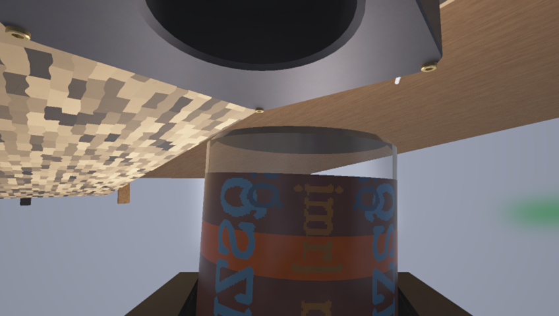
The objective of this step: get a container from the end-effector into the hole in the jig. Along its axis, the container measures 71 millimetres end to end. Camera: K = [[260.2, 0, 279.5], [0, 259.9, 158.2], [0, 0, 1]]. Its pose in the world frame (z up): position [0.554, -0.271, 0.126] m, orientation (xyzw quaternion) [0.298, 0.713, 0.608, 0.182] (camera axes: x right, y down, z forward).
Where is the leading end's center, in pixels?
[299, 144]
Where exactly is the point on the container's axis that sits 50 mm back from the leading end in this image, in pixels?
[294, 306]
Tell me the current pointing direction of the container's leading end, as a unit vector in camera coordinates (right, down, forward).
[0.04, -0.99, 0.10]
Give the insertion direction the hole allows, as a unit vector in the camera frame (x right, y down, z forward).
[0.01, -0.99, 0.10]
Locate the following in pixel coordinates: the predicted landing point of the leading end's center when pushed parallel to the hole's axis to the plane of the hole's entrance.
[299, 45]
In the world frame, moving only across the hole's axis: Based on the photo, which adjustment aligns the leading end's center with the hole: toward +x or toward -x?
+x
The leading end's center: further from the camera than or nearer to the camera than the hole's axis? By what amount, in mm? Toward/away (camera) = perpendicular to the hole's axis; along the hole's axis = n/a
further, 11 mm
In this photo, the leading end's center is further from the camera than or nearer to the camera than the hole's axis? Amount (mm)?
further, 11 mm
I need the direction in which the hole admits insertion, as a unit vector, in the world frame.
[-0.14, 0.00, -0.99]
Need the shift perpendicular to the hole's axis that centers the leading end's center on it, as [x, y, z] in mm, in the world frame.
[3.6, -17.7, -0.5]
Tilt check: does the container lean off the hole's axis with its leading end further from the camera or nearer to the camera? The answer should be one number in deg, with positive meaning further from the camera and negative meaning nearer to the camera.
0
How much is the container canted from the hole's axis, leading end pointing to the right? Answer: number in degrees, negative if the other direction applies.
2
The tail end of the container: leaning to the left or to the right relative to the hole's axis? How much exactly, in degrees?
left, 2°
